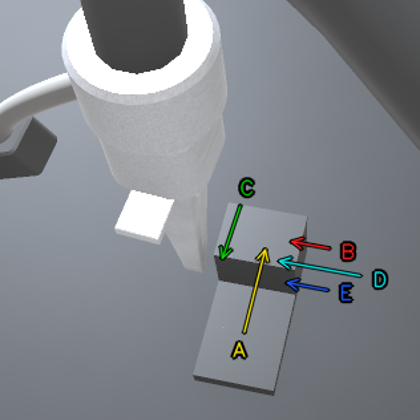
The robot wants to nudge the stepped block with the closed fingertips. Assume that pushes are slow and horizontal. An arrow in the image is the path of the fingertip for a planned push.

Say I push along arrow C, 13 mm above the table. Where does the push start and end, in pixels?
From (240, 205) to (222, 258)

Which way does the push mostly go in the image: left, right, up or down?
down

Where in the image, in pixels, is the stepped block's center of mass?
(258, 275)

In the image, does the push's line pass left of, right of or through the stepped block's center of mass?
Left of it

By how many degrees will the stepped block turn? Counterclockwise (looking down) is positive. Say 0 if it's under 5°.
24
